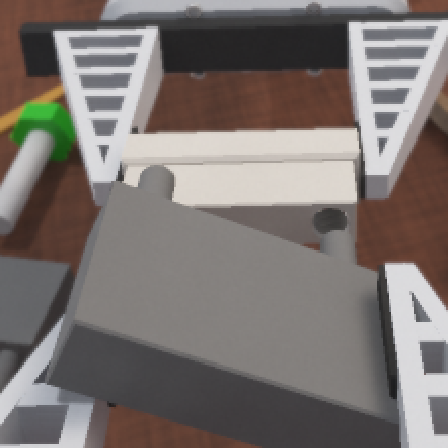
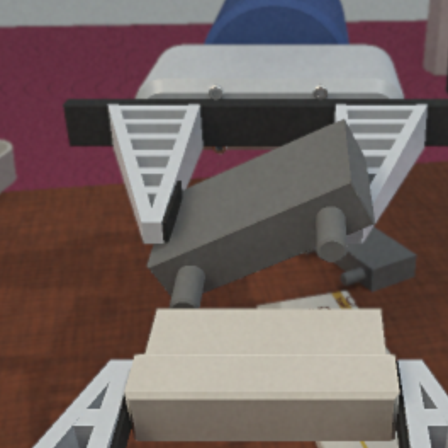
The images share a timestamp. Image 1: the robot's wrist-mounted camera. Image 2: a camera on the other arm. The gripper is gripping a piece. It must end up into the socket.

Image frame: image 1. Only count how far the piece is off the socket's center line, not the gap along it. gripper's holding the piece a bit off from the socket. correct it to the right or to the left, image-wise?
to the left
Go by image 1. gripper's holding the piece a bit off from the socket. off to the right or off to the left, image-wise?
to the right
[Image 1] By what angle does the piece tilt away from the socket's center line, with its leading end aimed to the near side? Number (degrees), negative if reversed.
+1
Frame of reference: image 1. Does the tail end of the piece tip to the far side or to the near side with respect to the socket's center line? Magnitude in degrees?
far side, 1°
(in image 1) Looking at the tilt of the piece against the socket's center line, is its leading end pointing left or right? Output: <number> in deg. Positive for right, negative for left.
-1
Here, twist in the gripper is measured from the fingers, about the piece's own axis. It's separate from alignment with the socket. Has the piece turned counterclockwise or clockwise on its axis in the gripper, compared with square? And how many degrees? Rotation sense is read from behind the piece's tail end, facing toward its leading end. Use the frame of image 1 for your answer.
clockwise, 27°
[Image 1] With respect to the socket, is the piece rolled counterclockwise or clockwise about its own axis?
clockwise
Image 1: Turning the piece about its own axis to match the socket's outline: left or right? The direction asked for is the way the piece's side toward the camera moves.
left
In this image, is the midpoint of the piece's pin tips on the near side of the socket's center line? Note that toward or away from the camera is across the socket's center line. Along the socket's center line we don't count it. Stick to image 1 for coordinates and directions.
yes
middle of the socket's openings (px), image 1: (237, 225)
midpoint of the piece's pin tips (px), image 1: (249, 210)
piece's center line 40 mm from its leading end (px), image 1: (239, 393)
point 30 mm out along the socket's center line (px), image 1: (226, 347)
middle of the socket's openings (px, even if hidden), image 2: (269, 325)
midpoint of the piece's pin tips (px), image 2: (255, 282)
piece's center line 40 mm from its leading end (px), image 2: (265, 181)
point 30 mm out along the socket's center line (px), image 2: (276, 237)
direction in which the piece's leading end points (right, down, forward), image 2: [0.01, 0.49, -0.87]
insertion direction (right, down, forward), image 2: [0.00, 0.50, -0.86]
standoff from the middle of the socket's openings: 5.0 mm
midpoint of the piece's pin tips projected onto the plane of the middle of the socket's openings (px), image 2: (254, 298)
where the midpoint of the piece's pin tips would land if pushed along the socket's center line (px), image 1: (251, 193)
